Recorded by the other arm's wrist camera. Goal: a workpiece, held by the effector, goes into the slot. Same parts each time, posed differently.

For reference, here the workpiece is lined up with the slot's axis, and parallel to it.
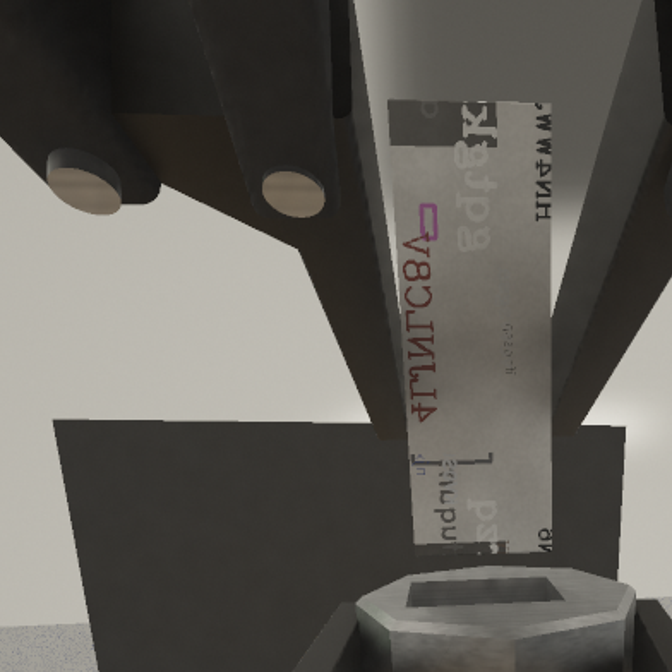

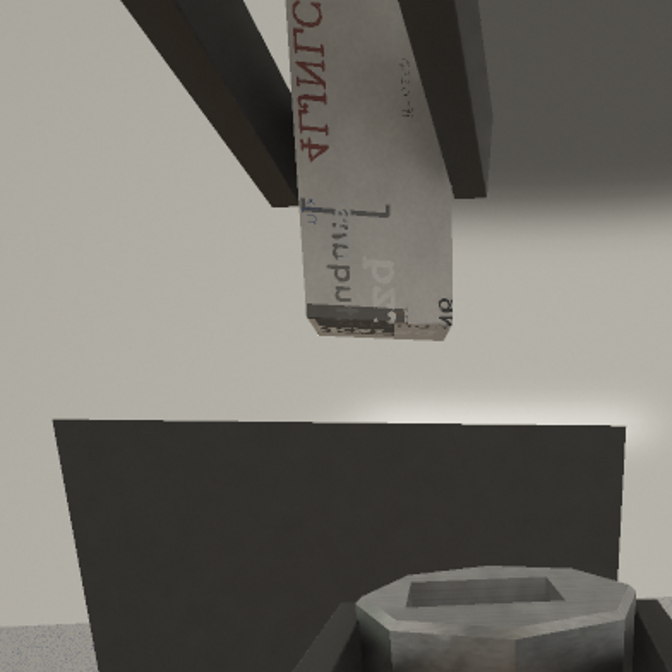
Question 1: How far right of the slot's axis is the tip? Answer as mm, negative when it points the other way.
-15.7
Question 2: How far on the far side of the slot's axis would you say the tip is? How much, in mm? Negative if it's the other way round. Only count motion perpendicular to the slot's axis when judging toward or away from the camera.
6.9
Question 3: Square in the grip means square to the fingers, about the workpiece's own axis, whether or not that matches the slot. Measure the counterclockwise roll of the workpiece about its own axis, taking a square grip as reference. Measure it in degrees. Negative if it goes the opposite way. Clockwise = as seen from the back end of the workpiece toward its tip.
19.1

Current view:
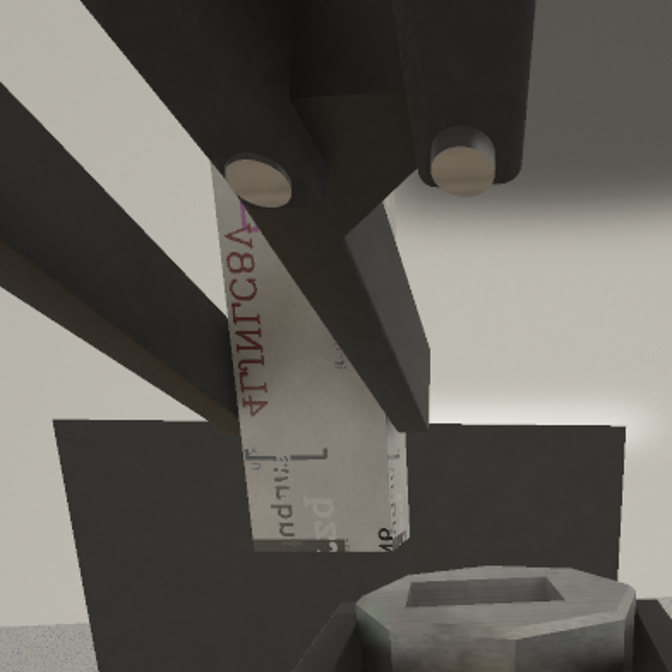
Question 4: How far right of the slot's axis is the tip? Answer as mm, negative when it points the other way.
-25.6
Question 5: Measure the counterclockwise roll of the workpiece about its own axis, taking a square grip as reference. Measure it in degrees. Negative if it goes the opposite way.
3.4
